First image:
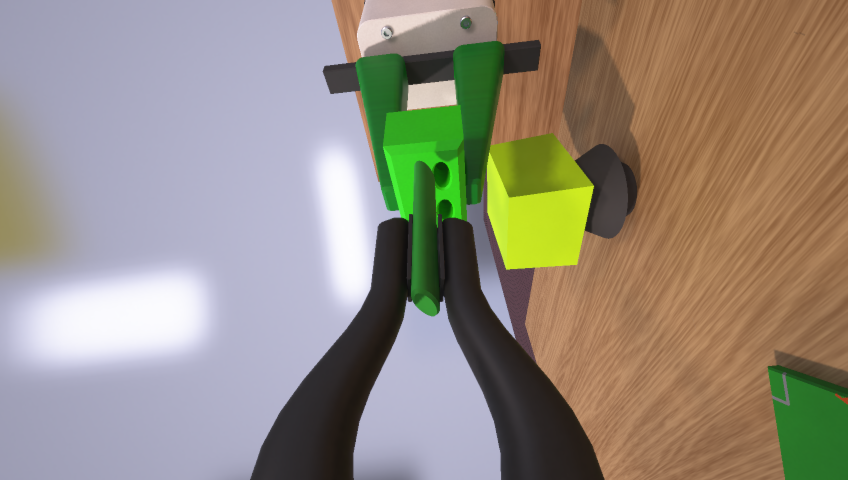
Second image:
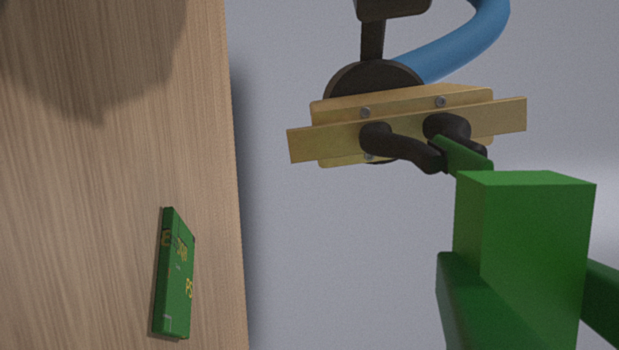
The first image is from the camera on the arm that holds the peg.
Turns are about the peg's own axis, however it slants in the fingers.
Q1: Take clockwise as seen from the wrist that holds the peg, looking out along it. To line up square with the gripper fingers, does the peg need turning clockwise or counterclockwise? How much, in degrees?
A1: clockwise, 22°
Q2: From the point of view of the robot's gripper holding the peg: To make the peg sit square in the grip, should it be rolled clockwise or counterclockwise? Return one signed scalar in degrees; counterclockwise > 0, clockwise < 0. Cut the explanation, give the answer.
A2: -22
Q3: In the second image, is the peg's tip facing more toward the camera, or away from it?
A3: toward
